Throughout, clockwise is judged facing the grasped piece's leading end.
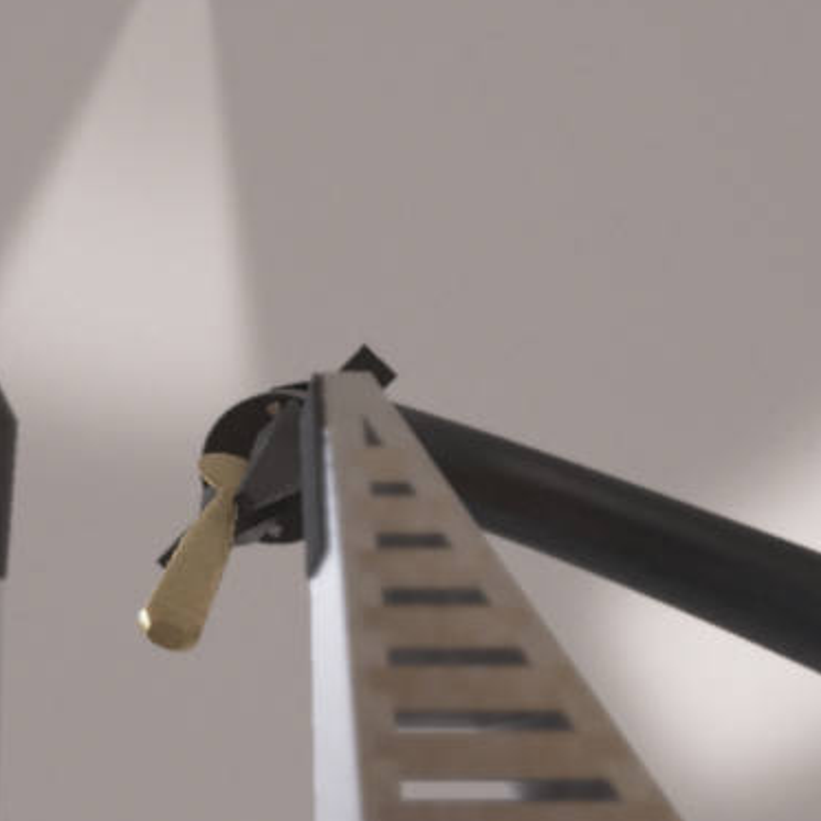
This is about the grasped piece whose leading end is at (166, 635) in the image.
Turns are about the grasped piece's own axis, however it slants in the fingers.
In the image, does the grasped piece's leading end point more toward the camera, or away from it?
toward

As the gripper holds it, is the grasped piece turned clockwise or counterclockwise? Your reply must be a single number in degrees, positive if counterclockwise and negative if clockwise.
+20
